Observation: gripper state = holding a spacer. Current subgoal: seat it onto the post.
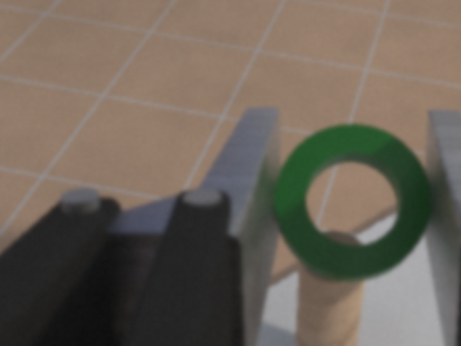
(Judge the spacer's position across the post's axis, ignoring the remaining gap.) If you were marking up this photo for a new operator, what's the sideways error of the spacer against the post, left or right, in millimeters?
Right, 2.4 mm
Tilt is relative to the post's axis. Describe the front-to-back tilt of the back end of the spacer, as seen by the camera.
Leaning toward the camera
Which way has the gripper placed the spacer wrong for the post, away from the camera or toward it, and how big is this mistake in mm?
Toward the camera, 1.2 mm.
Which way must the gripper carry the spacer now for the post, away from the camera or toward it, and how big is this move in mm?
Away from the camera, 1.2 mm.
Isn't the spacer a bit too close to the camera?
Yes
